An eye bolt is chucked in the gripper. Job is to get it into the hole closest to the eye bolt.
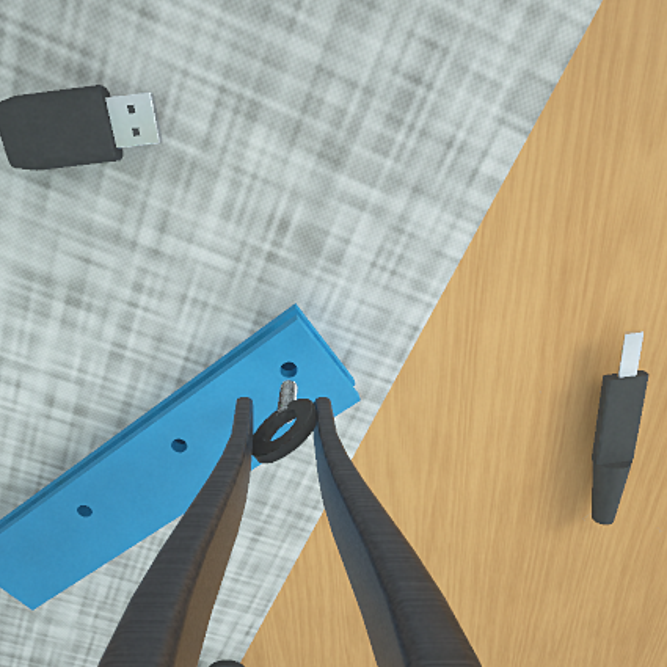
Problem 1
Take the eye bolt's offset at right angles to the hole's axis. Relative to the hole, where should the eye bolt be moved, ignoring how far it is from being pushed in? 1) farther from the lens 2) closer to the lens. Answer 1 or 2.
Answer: 2
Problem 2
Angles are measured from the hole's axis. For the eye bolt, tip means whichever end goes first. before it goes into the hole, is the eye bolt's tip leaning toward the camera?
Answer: yes
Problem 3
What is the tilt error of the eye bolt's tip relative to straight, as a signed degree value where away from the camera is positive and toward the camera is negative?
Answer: -2°
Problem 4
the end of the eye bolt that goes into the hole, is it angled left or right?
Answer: right
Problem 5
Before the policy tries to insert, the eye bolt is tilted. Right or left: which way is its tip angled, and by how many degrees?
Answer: Right, 5 degrees
